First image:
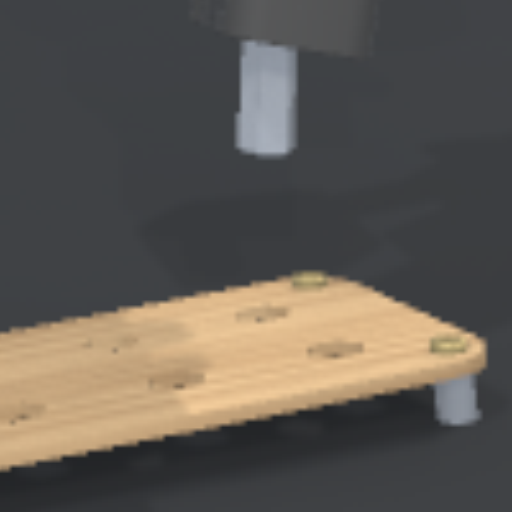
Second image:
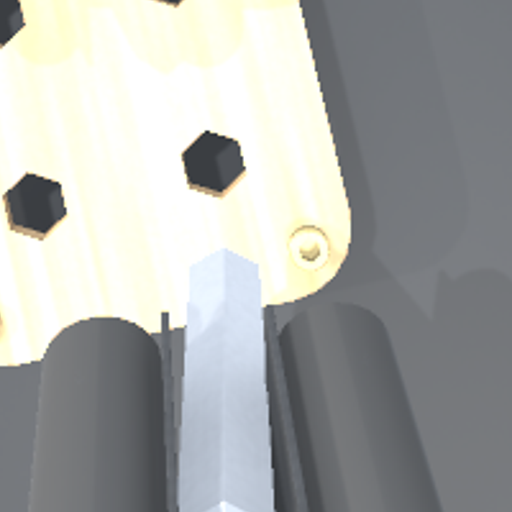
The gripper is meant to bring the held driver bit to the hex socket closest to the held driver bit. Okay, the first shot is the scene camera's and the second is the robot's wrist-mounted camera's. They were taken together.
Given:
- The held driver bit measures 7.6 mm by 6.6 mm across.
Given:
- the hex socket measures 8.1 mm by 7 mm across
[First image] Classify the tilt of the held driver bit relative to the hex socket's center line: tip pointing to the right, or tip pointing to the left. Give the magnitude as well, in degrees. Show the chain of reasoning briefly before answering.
Tip at (265, 151)
10 mm back along its center line: (268, 80)
If it were straight, that would be at (255, 81)
The difference has a component of 12.5 px to the right
At about 7.48 px/mm, that's 12.5 / 7.48 = 1.7 mm
Its rear end leans asin(1.7 / 10) = 10° that way, so its tip points to the left
Answer: Left, 10 deg
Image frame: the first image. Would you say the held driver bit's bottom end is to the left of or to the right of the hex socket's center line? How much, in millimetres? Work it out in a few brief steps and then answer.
Tip at (265, 151), hex socket at (262, 313)
Gap along the axis ≈ 22.6 mm
Pushed straight in, it lands at (286, 308)
Its miss has a component of 24.3 px to the right
Scale that way ≈ 7.45 px/mm
Offset = 24.3 / 7.45 = 3.3 mm
Answer: Right, 3.3 mm
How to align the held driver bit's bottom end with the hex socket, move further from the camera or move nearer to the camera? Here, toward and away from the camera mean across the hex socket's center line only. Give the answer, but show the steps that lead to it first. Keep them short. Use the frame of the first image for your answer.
The first image: tip at (265, 151), hex socket at (262, 313)
The second image: tip at (225, 281), hex socket at (213, 164)
Let g be the gap along the axis, d the offset away from the first image's camera, and s the offset to the right in the first image
s ≈ 3.3 mm
In the first image it looks 22.1 mm out along the axis: 0.96 g + 0.28 d = 22.1
In the second image it looks 0.9 mm across the axis (right is positive): 0.98 d - 0.2 s = 0.9
Solving: g = 22.6 mm, d = 1.6 mm
Answer: Nearer
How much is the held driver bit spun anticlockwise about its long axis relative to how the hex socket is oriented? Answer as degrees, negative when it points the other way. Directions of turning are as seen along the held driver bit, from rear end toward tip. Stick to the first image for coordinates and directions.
-11
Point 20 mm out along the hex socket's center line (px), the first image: (243, 173)
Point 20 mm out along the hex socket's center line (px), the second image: (214, 232)
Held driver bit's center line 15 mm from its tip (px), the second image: (225, 394)
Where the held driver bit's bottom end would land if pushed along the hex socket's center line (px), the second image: (221, 195)
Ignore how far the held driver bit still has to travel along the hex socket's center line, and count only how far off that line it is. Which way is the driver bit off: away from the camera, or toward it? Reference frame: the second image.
away
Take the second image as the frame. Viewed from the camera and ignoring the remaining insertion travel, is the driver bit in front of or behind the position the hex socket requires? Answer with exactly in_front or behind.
behind
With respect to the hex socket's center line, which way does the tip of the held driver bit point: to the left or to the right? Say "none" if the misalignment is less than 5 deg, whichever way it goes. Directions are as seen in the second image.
none
